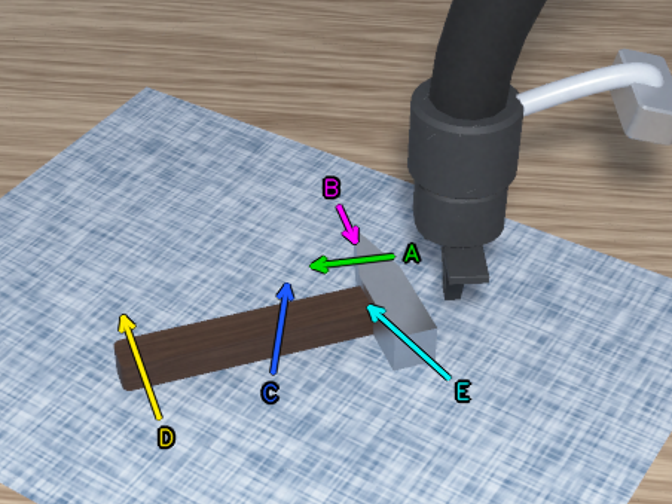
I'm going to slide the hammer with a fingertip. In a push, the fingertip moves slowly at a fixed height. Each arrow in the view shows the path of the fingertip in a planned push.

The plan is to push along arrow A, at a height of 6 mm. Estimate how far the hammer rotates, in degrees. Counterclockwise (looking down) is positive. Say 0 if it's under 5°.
30
